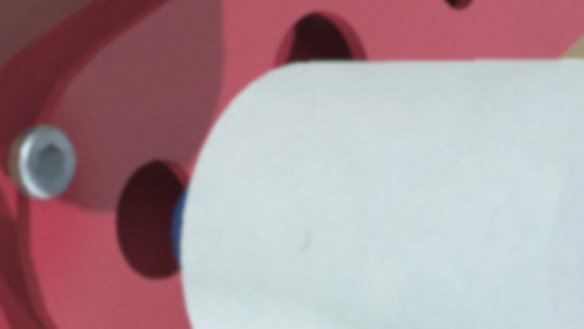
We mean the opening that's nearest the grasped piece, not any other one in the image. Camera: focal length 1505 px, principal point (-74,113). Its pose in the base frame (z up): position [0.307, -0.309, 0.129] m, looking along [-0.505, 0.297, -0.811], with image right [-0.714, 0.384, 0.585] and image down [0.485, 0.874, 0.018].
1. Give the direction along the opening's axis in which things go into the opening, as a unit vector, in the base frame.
[0.00, 0.00, -1.00]

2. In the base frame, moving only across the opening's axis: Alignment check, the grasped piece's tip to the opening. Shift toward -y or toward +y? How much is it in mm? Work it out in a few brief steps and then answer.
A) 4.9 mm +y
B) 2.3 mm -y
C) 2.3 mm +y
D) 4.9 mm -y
Move toward the bottom of the picture ≈ -0.5 mm, along [0.58, 0.81, 0.00]
Move further from the camera ≈ 4.7 mm, along [-0.81, 0.58, 0.00]
y: -0.5 × 0.81 + 4.7 × 0.58 = 2.3 mm
=> C

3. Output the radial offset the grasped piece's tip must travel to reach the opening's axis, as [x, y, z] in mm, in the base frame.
[-4.1, 2.4, 0.0]

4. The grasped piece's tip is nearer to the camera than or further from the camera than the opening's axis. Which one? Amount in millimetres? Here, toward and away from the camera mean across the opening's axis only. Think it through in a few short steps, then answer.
Tip at (214,230), opening at (160,219)
Gap along the axis ≈ 11.8 mm
Pushed straight in, it lands at (125,220)
Its miss has a component of 34.4 px nearer to the camera
Scale that way ≈ 7.31 px/mm
Offset = 34.4 / 7.31 = 4.7 mm
=> Nearer, 4.7 mm

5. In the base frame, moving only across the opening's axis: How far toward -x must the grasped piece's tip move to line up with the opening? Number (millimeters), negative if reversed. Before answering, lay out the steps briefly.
Move toward the bottom of the picture ≈ -0.5 mm, along [0.58, 0.81, 0.00]
Move further from the camera ≈ 4.7 mm, along [-0.81, 0.58, 0.00]
x: -0.5 × 0.58 + 4.7 × -0.81 = -4.1 mm
=> 4.1

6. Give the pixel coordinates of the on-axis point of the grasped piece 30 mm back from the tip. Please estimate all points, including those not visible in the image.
(508,262)

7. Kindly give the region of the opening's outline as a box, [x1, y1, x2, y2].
[117, 160, 202, 278]

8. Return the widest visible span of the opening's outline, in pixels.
119 px

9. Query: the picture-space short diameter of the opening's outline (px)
85 px

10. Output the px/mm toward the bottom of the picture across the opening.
10.0

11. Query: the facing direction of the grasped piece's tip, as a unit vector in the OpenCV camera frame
[-0.59, -0.02, 0.81]

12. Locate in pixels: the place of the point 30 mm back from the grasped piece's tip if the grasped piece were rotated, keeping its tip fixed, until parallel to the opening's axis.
(508,262)
